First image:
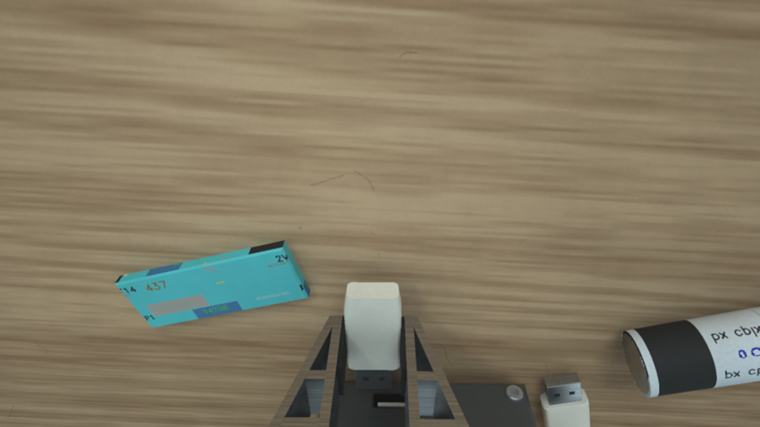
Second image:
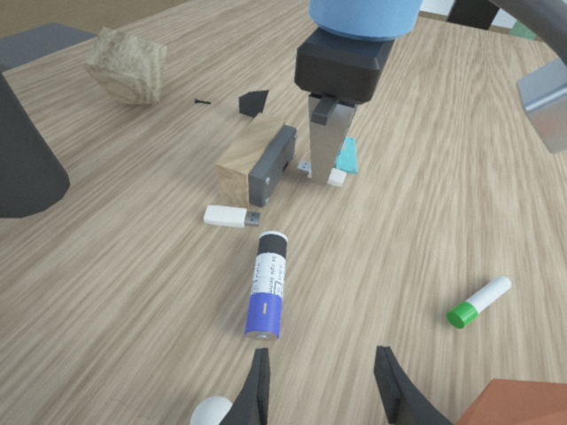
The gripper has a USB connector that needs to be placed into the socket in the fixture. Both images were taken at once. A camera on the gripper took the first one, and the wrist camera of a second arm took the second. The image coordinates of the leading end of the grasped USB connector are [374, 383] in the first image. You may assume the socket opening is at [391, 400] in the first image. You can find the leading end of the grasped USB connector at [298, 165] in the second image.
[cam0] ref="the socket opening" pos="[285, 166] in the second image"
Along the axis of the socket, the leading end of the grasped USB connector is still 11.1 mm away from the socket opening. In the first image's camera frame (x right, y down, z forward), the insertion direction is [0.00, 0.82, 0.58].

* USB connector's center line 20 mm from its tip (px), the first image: [373, 345]
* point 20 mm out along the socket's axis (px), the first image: [392, 365]
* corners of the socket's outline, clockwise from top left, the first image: [373, 394], [408, 394], [409, 407], [373, 407]
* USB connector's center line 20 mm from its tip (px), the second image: [318, 172]
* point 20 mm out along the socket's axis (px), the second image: [305, 172]
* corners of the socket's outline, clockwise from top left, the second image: [288, 160], [287, 164], [282, 172], [283, 168]
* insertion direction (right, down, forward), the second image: [-0.93, -0.33, 0.19]
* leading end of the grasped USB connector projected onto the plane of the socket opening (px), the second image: [287, 162]
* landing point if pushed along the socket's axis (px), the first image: [374, 401]
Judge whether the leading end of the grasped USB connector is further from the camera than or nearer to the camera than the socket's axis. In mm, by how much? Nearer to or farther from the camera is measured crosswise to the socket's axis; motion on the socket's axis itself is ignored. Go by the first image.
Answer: 0 mm
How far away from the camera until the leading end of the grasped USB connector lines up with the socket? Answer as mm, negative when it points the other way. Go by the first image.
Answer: 0
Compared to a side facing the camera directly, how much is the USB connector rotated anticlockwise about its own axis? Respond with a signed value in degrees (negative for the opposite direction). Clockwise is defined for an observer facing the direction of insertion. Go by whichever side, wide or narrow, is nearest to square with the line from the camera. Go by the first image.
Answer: -2
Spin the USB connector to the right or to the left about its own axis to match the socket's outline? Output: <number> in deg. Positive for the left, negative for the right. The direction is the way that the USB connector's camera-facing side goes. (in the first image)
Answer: 0
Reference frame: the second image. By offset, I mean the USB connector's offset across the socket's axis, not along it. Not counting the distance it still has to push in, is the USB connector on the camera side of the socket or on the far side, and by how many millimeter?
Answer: On the far side, 4 mm.
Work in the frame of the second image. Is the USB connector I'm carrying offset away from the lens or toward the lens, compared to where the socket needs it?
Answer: It's offset away from the lens.
